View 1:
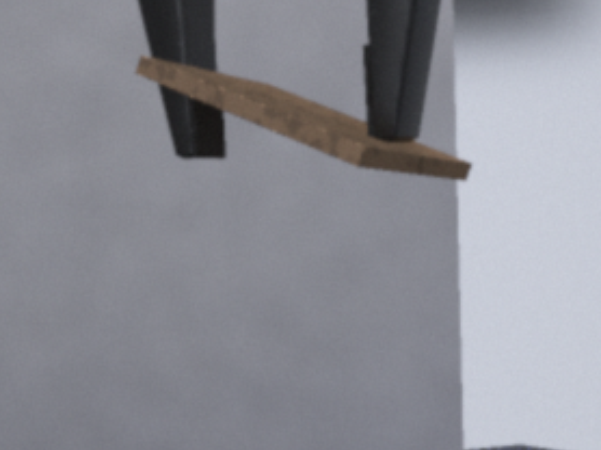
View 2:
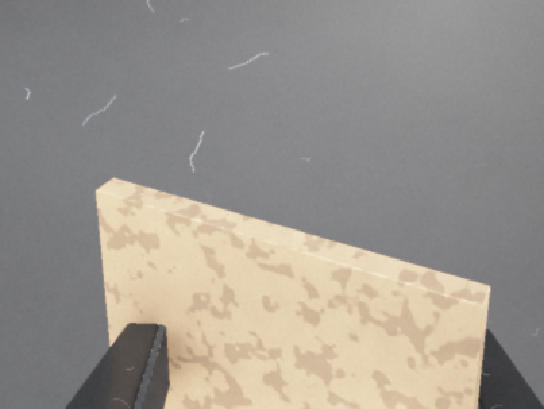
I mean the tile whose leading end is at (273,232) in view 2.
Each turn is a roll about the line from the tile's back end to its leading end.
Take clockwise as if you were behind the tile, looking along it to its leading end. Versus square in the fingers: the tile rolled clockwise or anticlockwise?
Anticlockwise
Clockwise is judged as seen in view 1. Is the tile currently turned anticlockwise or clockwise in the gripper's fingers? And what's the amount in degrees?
24° clockwise
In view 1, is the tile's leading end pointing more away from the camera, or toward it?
Toward
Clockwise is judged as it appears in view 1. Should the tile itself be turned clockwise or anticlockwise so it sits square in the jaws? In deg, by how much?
24° anticlockwise
